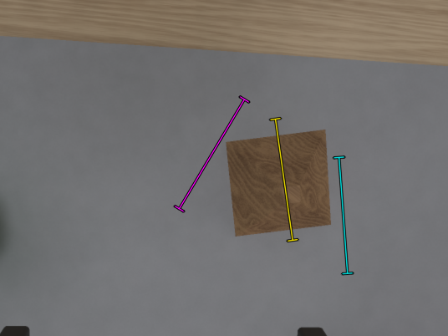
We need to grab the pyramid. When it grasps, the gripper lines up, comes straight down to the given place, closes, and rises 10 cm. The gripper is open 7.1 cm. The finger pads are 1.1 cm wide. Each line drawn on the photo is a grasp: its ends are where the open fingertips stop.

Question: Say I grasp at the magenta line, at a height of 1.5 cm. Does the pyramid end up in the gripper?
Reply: No
